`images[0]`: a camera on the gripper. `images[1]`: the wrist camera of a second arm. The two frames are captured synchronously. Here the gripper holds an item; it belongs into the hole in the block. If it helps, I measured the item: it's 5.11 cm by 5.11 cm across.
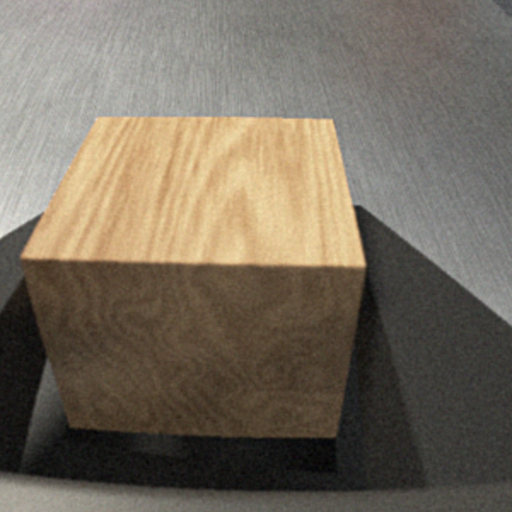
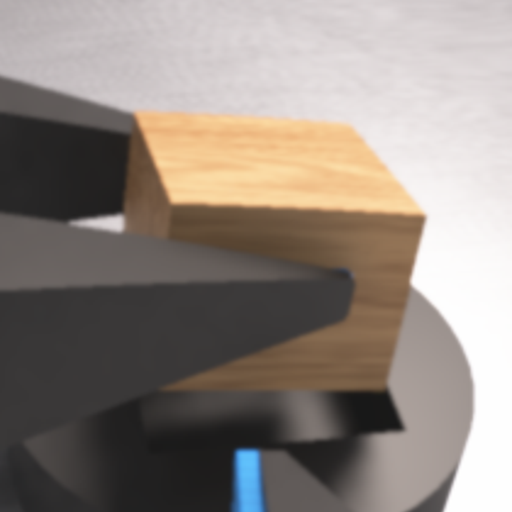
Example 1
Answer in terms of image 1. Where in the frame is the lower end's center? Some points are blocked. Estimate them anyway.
[209, 341]
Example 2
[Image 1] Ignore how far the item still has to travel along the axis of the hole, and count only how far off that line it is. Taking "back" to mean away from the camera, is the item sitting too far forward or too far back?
too far forward
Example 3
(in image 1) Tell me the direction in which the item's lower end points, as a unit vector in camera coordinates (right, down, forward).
[-0.01, 0.82, 0.58]
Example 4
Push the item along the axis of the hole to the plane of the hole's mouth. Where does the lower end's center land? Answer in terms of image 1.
[205, 360]
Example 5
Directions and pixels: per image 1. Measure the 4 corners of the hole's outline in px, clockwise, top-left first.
[113, 251], [324, 283], [337, 474], [63, 438]
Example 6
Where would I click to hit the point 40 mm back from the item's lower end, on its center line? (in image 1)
[203, 183]
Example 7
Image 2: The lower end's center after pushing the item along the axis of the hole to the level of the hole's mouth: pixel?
[242, 351]
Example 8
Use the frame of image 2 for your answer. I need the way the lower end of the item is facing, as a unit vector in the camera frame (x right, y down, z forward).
[-0.10, 0.77, 0.63]
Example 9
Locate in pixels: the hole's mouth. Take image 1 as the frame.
[211, 352]
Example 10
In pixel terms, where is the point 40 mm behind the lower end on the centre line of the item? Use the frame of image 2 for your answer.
[270, 164]
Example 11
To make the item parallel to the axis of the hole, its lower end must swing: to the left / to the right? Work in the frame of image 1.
Left
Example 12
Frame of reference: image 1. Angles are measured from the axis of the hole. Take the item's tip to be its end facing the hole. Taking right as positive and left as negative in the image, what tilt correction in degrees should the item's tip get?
-10°
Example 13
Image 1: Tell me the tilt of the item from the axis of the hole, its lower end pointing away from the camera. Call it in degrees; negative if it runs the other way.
-5
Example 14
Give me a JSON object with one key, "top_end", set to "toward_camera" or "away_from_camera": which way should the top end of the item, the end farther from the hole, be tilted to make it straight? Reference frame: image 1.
{"top_end": "toward_camera"}
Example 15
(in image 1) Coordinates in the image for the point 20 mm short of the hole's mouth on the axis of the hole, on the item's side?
[224, 294]
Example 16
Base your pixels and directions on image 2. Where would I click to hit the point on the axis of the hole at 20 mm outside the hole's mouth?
[262, 285]
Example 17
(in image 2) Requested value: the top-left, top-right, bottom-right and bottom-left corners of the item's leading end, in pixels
[118, 273], [320, 278], [385, 391], [150, 391]
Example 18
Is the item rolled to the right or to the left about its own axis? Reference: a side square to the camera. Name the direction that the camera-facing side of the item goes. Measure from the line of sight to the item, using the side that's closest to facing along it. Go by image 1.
Left
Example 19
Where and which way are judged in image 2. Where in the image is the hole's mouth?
[254, 353]
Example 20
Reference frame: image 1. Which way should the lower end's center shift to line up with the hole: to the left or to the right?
Right
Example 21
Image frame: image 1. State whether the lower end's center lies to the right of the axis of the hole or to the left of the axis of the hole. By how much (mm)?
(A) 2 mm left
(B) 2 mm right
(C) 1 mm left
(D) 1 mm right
C
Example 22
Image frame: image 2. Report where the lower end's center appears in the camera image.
[244, 328]
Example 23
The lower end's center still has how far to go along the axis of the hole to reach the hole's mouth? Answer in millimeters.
7 mm
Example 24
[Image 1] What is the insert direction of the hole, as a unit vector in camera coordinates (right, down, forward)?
[-0.18, 0.74, 0.65]
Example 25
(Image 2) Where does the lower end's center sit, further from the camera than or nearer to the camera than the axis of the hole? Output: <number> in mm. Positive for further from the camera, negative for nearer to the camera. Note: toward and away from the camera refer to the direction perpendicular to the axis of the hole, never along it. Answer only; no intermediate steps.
0
